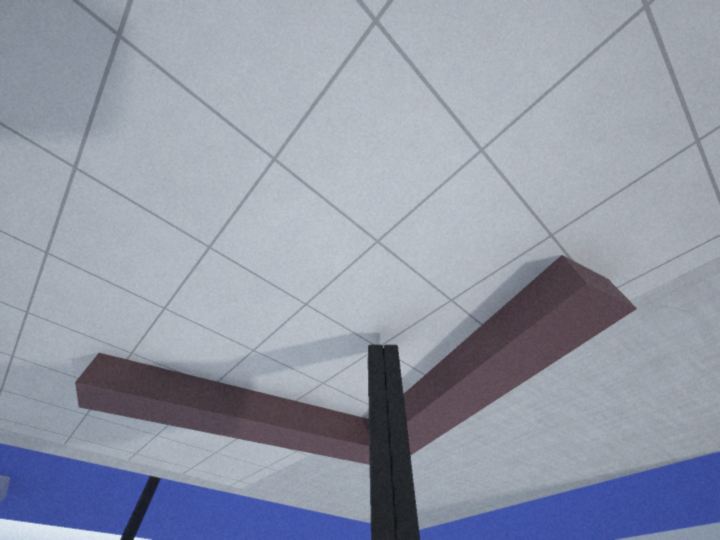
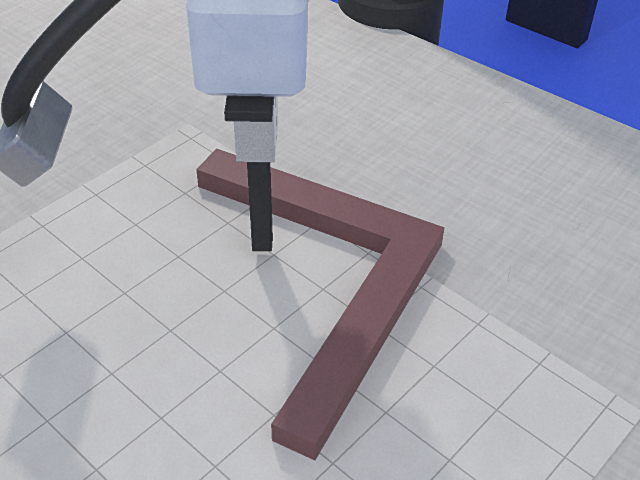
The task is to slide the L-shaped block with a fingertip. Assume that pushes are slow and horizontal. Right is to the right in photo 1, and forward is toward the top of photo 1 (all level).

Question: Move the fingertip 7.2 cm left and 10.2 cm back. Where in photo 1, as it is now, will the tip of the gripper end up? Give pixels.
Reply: [261, 451]

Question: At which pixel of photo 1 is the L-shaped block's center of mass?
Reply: [348, 403]

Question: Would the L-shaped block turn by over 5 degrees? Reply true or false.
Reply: true

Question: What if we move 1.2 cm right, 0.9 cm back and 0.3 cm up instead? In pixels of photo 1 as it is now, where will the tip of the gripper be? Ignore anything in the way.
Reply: [409, 370]

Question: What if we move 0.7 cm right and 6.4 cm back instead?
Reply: [389, 423]

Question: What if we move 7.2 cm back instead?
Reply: [376, 430]

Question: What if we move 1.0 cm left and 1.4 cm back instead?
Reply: [358, 371]

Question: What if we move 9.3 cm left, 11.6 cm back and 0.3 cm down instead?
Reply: [234, 455]

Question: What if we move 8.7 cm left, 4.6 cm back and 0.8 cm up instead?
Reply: [203, 422]
